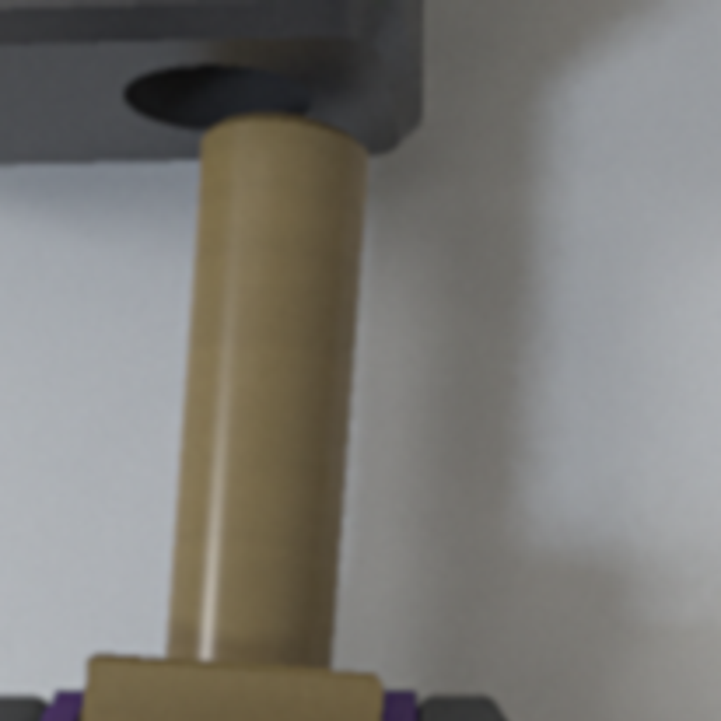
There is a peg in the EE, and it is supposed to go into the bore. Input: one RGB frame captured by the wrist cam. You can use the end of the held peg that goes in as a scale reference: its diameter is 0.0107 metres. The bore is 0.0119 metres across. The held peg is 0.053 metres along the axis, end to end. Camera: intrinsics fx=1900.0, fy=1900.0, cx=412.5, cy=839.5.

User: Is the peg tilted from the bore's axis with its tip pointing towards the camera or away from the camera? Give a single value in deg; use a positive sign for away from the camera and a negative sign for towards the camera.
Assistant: 1
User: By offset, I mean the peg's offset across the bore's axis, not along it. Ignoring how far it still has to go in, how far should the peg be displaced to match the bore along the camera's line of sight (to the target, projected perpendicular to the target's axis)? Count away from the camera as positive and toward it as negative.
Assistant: -3 mm
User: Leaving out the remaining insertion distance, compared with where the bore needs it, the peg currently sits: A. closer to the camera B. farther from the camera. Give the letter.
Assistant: B
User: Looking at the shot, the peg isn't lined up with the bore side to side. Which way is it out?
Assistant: Right
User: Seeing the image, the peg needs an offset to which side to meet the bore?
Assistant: The left
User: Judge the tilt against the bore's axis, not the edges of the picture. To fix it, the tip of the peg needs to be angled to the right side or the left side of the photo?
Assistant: It needs to be angled to the left side.
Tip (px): (286, 141)
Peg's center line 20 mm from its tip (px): (264, 454)
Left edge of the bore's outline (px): (122, 97)
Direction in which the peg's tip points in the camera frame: [0.07, -1.00, -0.01]
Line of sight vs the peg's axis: 70°
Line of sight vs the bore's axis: 70°
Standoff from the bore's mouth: 2 mm
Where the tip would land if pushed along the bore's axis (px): (286, 116)
